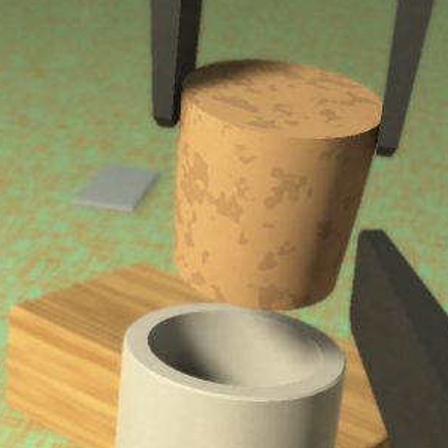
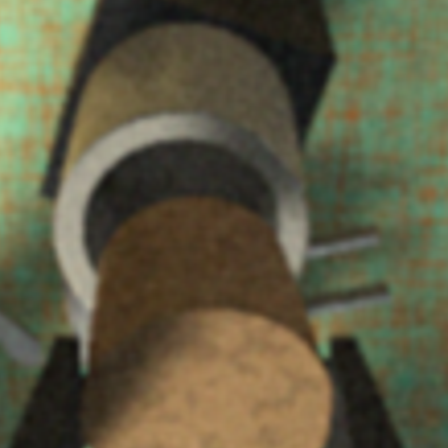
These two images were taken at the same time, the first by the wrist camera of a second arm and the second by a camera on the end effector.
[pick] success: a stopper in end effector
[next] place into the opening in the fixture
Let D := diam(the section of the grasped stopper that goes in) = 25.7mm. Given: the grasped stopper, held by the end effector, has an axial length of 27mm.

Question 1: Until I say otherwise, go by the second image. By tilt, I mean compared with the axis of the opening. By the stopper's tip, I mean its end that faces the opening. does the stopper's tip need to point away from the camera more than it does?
yes

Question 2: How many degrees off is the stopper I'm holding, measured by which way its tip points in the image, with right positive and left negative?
-4°

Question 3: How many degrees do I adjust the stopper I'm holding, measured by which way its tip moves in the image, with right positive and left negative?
4°

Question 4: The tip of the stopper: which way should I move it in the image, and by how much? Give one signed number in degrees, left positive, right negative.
-4°

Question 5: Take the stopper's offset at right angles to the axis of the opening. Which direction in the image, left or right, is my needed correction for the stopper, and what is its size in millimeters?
Left, 1.7 mm
